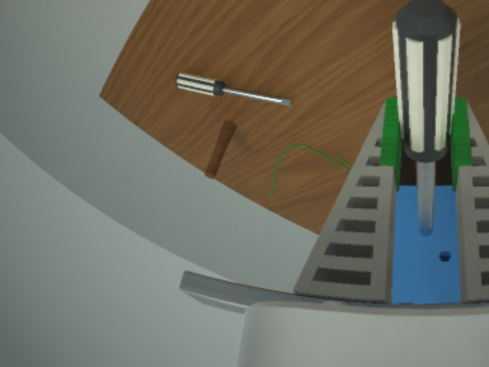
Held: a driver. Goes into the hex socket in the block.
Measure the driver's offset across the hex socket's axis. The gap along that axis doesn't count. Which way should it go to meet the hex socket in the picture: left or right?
Right

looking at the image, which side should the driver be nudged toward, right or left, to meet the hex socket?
right
